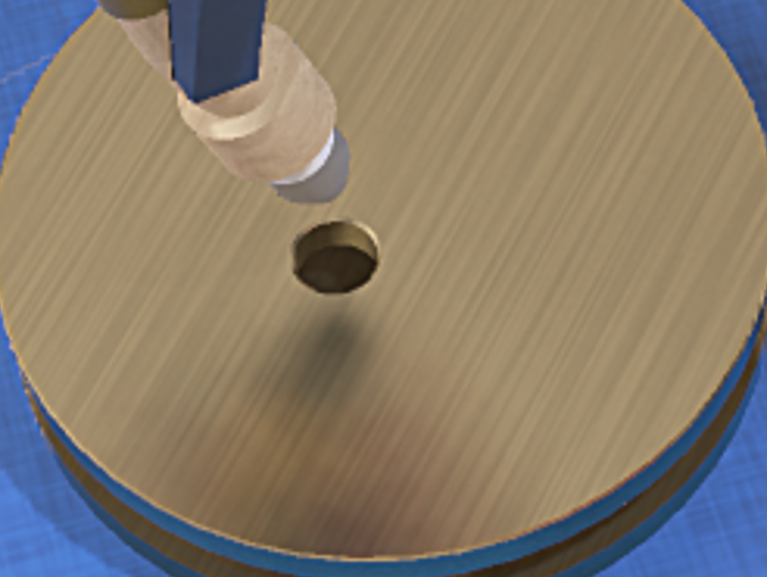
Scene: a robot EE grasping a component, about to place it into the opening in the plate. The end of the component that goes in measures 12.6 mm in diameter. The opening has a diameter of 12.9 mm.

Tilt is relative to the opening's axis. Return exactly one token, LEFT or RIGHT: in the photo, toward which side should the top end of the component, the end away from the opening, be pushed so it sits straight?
RIGHT

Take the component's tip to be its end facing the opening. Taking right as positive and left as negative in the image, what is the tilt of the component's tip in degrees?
19°

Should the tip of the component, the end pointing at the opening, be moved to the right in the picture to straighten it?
No
